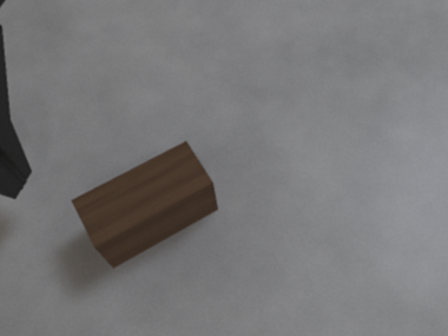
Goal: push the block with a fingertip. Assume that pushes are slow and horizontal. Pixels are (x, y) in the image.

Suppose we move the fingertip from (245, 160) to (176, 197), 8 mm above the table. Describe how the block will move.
It slides along with almost no turn.
